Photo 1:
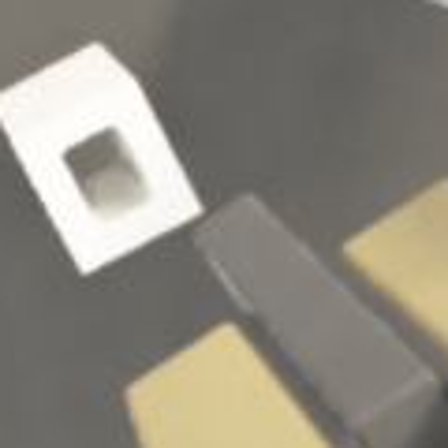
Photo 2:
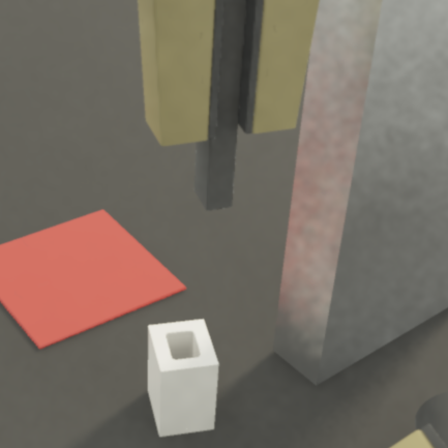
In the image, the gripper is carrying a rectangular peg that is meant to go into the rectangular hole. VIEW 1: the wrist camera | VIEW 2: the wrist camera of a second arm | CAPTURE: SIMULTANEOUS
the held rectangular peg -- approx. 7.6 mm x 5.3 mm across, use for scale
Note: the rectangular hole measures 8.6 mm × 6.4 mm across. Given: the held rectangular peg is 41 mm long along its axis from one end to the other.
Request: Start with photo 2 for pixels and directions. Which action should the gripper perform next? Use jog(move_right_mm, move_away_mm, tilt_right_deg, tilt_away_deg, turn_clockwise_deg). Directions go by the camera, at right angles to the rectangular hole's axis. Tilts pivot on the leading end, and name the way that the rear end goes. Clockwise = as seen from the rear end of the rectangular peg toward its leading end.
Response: jog(-4.6, -1.6, 0, 0, 7)
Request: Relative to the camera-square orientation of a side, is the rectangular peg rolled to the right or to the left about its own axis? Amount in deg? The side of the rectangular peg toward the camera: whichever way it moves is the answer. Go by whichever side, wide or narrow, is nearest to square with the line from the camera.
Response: right, 22 degrees
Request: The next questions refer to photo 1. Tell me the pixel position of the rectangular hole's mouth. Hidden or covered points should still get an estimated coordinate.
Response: (107, 175)
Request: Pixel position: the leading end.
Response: (245, 250)
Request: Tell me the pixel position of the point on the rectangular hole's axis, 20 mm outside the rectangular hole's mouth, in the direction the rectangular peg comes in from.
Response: (147, 229)
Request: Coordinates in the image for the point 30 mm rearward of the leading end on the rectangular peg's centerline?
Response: (367, 386)
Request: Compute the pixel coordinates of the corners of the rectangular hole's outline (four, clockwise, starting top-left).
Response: (56, 152), (117, 120), (158, 198), (98, 230)
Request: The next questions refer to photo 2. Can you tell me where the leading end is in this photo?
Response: (212, 199)
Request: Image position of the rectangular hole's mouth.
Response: (182, 344)
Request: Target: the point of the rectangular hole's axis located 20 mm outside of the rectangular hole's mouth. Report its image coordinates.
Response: (185, 271)
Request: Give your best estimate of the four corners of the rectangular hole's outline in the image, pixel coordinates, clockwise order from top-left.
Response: (164, 333), (193, 329), (201, 356), (172, 359)
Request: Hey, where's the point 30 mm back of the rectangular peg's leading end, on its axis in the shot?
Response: (221, 52)
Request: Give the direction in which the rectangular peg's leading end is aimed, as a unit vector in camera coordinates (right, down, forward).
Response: [-0.05, 0.76, 0.65]
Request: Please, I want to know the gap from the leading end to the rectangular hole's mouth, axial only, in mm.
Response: 37 mm
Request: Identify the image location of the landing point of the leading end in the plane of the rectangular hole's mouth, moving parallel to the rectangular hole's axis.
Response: (204, 340)
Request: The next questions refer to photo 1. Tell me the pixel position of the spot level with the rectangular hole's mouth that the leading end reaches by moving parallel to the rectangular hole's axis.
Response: (152, 148)
